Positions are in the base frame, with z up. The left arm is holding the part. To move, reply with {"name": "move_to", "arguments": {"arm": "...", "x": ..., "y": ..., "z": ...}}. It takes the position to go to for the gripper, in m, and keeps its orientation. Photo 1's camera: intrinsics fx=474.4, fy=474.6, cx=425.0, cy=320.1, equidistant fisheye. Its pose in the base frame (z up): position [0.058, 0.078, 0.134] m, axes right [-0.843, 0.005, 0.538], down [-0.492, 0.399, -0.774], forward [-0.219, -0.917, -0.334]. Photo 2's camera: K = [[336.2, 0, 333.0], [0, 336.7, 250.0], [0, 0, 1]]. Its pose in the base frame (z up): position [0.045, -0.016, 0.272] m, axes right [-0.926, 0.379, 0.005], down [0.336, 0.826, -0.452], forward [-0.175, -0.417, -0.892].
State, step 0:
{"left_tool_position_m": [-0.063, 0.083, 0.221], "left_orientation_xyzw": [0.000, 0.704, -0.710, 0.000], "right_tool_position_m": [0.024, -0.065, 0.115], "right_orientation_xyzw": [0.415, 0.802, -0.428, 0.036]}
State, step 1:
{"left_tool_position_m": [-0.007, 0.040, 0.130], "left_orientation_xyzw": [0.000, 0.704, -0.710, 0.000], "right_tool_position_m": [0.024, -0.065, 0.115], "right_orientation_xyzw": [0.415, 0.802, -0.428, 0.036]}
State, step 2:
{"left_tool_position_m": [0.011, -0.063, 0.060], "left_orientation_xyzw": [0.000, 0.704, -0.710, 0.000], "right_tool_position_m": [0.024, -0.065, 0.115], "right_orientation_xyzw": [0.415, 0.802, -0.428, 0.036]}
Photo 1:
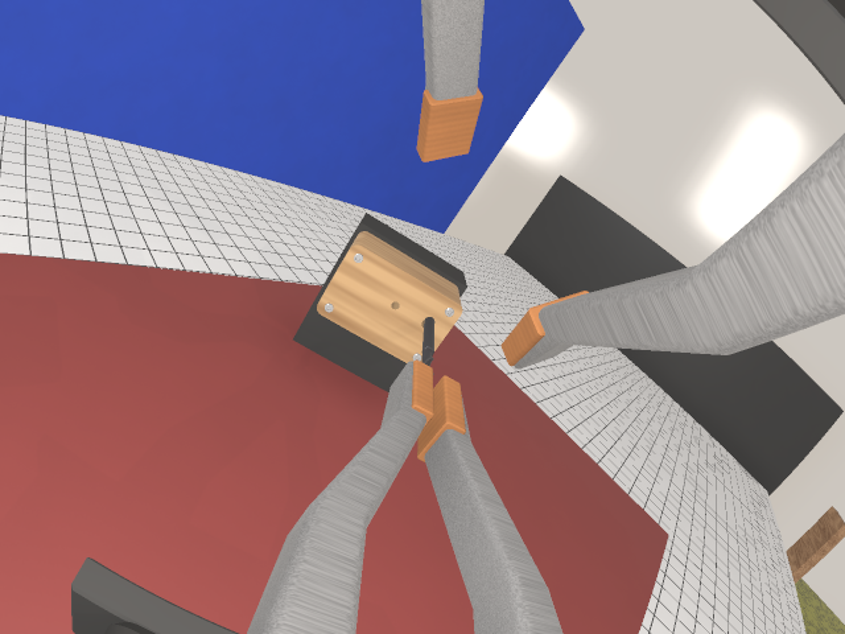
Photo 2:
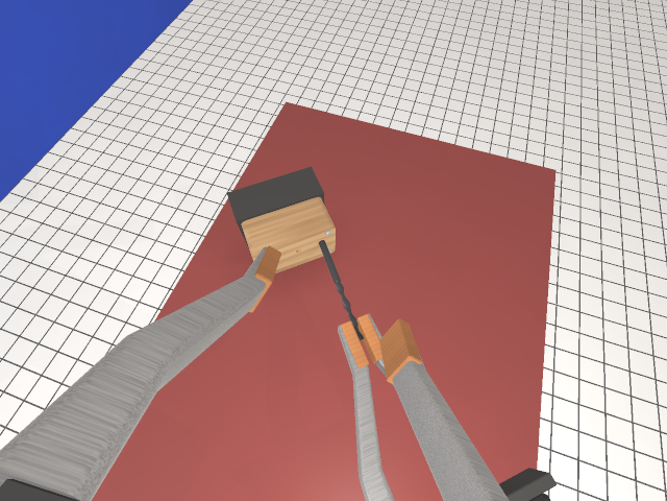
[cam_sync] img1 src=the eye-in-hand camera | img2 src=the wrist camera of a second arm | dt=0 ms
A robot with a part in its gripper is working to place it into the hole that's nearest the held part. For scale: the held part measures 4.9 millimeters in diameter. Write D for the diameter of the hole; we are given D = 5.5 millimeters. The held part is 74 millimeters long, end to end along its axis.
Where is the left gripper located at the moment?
[0.011, -0.063, 0.060]
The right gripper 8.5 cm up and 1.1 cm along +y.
{"name": "move_to", "arguments": {"arm": "right", "x": 0.024, "y": -0.054, "z": 0.200}}
